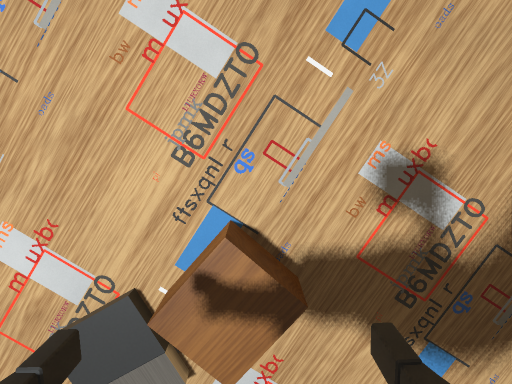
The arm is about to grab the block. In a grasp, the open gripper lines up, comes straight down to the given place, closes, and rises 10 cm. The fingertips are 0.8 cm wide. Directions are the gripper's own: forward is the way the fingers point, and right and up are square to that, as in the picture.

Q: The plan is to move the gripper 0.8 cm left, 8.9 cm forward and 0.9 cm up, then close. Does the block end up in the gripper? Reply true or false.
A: false

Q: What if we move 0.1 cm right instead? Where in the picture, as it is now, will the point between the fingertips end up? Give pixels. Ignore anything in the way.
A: [228, 341]

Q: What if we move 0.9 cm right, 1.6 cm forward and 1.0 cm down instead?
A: [254, 340]

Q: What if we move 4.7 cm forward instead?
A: [235, 280]
